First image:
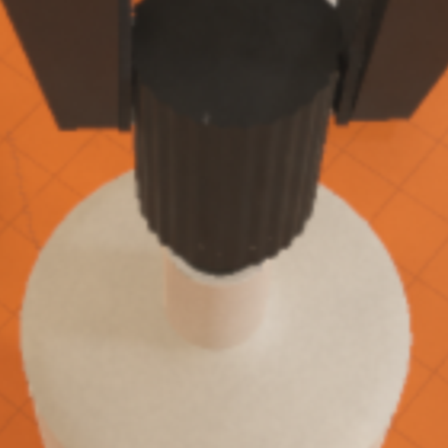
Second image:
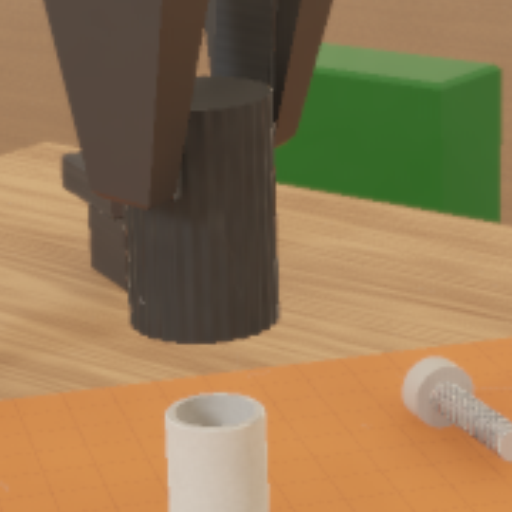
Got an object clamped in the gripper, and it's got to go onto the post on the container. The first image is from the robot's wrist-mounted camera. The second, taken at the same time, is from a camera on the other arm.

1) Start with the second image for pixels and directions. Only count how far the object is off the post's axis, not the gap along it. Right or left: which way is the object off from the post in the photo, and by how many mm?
Left, 0.7 mm
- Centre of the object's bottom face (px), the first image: (225, 188)
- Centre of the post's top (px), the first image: (218, 233)
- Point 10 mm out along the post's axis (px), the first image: (221, 186)
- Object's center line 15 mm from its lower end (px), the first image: (230, 103)
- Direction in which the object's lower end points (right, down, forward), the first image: [0.05, 0.46, 0.89]
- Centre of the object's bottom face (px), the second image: (204, 318)
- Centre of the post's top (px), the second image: (215, 410)
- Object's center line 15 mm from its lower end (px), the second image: (199, 185)
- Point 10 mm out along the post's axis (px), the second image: (211, 325)
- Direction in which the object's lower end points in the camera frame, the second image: [0.04, 0.95, 0.30]
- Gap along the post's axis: 10.8 mm
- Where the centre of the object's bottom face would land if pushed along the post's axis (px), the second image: (208, 410)
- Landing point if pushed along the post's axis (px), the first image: (222, 239)
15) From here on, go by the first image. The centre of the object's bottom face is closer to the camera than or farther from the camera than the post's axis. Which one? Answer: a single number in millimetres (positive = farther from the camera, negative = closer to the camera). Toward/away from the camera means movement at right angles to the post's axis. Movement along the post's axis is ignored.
-0.6
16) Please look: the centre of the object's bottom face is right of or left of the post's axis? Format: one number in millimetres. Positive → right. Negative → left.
0.4
